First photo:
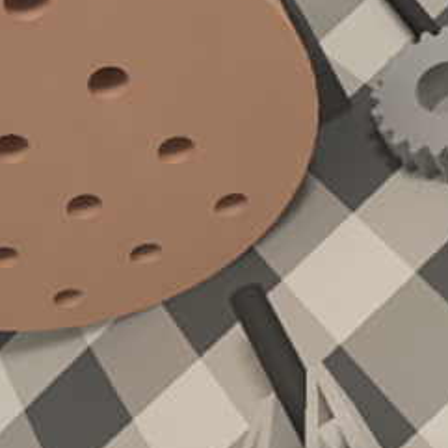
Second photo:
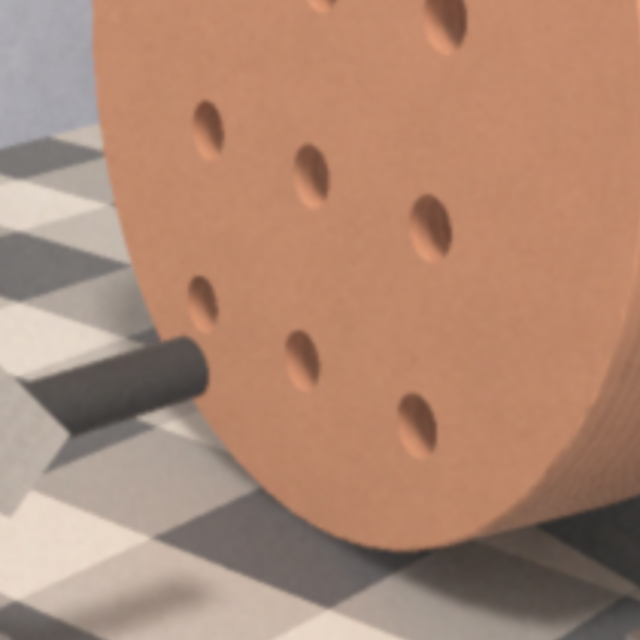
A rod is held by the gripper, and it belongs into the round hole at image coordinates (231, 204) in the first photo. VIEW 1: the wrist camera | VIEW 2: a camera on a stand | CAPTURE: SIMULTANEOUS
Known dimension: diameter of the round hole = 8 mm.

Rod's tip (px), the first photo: (246, 295)
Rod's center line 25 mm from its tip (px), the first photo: (301, 401)
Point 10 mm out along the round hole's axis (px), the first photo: (242, 237)
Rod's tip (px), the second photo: (189, 366)
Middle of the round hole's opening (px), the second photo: (416, 425)
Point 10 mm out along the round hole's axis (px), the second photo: (347, 440)
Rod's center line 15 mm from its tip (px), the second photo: (76, 401)
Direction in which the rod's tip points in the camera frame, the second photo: [0.78, -0.23, 0.58]
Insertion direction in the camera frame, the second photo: [0.85, -0.15, 0.50]
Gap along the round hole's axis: 32.6 mm
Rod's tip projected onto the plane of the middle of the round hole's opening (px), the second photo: (430, 321)
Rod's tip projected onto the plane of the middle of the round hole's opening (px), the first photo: (206, 173)
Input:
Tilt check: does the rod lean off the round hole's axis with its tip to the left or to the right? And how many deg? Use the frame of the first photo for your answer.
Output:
Left, 7.8°
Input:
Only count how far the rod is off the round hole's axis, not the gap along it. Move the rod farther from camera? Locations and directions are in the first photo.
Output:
Yes
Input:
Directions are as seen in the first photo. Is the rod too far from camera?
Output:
No
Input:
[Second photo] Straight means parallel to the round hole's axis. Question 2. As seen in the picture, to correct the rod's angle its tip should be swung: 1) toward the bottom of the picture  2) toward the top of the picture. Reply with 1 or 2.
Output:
1
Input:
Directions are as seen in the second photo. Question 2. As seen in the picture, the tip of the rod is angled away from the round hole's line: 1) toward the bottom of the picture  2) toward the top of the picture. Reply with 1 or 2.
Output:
2
